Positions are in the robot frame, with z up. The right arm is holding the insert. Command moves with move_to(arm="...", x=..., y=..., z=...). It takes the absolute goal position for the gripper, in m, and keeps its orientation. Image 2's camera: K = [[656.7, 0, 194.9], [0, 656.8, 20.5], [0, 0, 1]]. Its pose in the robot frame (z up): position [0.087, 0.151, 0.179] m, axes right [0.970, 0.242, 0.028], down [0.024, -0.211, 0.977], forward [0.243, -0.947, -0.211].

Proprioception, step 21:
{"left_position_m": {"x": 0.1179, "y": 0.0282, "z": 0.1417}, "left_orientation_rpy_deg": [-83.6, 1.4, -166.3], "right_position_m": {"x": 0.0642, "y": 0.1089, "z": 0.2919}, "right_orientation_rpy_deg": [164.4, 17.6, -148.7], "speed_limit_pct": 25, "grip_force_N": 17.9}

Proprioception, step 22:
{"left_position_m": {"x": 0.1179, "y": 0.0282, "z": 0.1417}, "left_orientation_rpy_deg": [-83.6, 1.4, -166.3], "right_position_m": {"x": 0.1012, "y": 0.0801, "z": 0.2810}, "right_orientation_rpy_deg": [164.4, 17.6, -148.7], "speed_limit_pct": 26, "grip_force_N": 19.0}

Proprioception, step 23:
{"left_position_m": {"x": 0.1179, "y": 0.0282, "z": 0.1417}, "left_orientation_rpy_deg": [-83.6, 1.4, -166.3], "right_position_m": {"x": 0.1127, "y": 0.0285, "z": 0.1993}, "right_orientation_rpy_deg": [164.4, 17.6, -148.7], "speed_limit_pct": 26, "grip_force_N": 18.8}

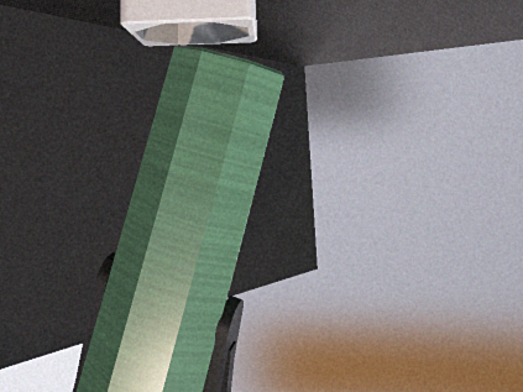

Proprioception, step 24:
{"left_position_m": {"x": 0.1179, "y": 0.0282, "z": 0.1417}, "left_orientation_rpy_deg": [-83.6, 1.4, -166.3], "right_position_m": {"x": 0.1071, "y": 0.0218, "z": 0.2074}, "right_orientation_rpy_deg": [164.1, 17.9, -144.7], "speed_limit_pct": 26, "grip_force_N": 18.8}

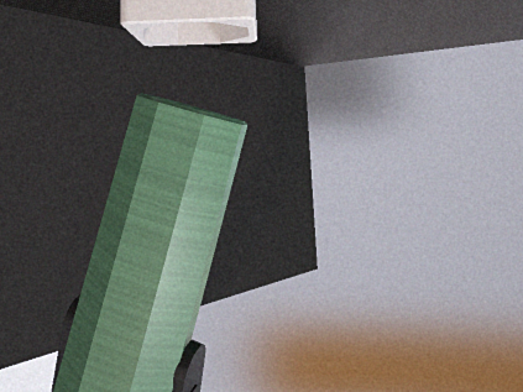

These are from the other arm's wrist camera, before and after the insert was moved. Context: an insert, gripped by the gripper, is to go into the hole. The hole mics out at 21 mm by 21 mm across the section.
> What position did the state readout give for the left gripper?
{"x": 0.1179, "y": 0.0282, "z": 0.1417}
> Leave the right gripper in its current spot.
move_to(arm="right", x=0.1071, y=0.0218, z=0.2074)
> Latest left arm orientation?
[-83.6, 1.4, -166.3]
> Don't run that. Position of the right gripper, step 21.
{"x": 0.0642, "y": 0.1089, "z": 0.2919}
